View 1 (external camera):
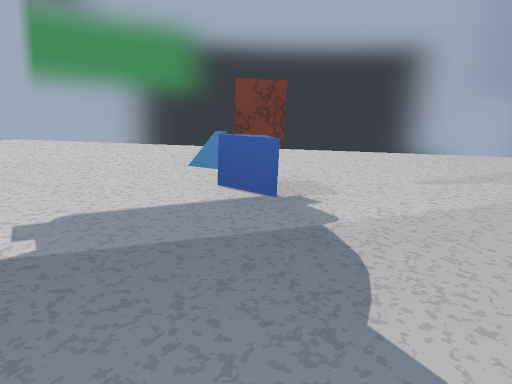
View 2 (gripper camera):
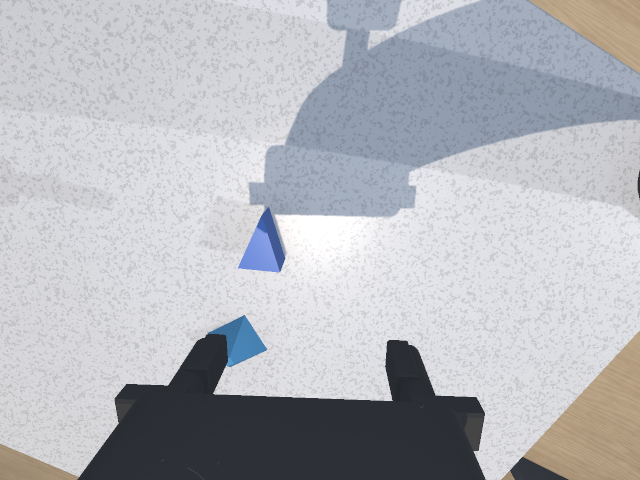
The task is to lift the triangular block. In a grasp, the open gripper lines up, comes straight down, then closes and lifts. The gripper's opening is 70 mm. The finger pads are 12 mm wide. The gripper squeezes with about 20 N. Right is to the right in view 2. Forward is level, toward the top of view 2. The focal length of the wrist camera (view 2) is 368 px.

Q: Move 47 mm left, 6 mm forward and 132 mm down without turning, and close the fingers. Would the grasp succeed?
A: Yes.

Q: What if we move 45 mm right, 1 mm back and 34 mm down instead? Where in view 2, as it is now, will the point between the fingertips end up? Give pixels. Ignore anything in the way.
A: [396, 316]

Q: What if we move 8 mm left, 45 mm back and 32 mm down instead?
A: [297, 389]

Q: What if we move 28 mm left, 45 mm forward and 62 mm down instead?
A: [264, 218]

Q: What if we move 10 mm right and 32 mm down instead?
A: [328, 316]

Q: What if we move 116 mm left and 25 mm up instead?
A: [2, 381]

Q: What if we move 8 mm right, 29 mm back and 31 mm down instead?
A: [325, 364]

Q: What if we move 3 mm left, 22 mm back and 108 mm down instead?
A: [313, 292]

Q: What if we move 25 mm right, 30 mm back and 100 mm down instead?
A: [350, 308]
